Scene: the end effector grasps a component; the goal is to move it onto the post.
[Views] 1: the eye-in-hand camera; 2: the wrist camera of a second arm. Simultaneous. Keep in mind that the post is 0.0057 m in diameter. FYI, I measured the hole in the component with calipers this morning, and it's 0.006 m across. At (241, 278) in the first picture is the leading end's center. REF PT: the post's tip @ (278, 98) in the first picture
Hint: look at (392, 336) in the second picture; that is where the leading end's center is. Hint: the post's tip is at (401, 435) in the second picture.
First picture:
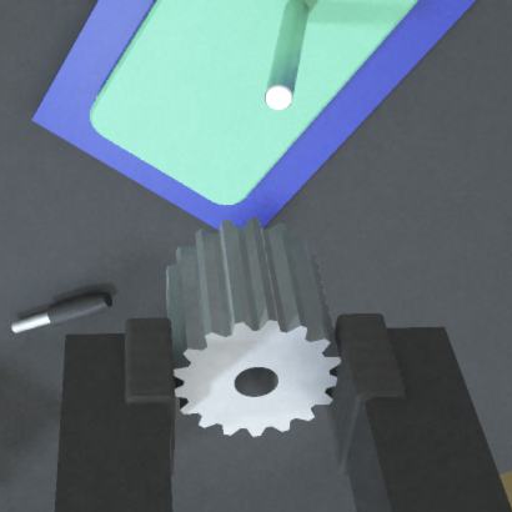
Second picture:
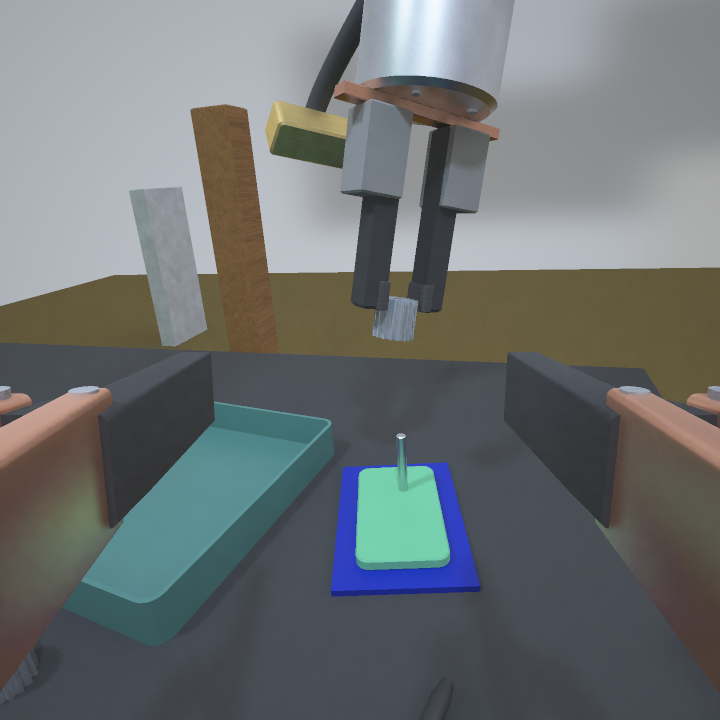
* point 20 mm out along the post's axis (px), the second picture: (399, 404)
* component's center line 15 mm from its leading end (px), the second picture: (395, 310)

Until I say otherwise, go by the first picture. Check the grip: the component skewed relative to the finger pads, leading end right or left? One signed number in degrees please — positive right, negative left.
0
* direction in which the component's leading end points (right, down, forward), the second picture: [-0.12, 0.97, 0.20]
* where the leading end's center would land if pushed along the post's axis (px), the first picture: (283, 75)
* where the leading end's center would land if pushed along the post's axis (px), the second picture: (396, 431)

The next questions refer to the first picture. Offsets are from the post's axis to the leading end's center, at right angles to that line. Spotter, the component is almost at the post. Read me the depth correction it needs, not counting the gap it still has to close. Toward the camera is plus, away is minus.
-5.2 mm
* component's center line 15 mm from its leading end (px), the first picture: (251, 348)

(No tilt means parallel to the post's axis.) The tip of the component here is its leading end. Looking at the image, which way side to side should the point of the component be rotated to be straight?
Right

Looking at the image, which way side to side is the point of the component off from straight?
Left
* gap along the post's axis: 0.0597 m
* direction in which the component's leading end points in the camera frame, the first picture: [0.00, -0.70, 0.72]

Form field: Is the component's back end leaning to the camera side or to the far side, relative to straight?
The back end leans 3° to the camera side.
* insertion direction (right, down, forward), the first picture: [0.22, -0.71, 0.67]

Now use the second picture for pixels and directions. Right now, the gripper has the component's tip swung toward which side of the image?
Left

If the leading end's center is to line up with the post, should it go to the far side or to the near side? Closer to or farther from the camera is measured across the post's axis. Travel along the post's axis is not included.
near side
